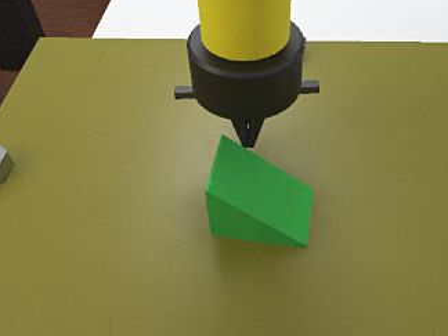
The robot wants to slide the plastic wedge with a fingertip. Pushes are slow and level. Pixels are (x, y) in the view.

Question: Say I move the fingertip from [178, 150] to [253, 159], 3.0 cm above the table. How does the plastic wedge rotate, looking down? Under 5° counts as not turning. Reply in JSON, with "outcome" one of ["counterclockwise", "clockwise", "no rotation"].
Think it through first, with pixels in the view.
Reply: In the view, it goes mostly right.
The center of mass is at [249, 196]. Projected to the push's height, it's at [249, 185].
The push's line passes above the center of mass.
Pushing right, above the center of mass, turns it clockwise.
Answer: {"outcome": "clockwise"}
